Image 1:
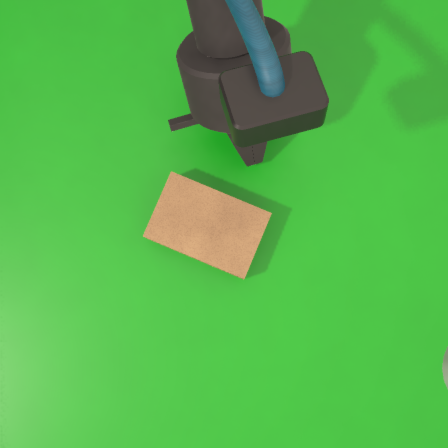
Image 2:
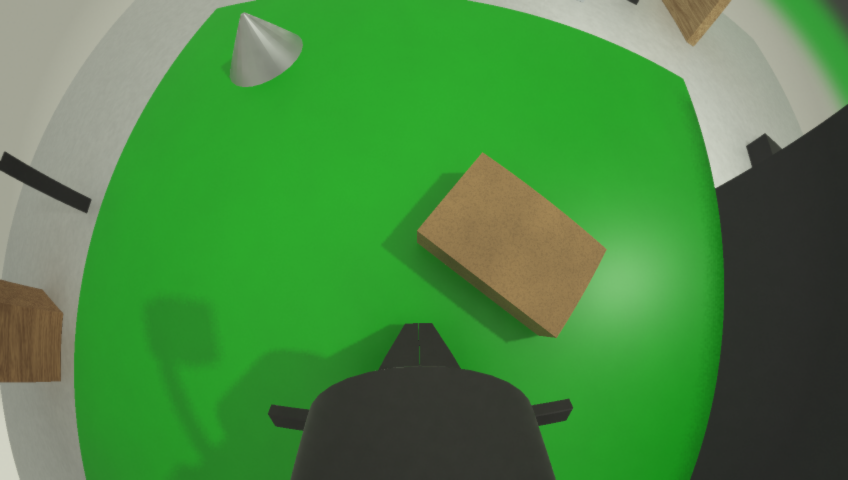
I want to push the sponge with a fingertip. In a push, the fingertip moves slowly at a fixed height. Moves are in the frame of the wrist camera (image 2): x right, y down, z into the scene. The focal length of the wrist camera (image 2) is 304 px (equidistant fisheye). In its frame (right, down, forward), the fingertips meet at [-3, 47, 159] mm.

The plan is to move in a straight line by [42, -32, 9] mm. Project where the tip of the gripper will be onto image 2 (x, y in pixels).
[493, 265]

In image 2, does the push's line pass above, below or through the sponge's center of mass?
Through it

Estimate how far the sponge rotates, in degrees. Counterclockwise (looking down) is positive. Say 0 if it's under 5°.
0
